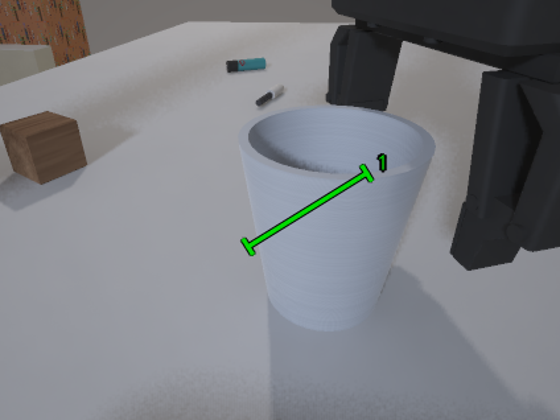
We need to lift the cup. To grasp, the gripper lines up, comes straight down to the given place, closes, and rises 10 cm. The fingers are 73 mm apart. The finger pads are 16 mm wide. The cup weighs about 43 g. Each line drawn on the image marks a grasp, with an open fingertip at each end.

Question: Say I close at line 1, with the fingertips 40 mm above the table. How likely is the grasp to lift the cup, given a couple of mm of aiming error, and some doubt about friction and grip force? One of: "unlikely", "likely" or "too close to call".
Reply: likely
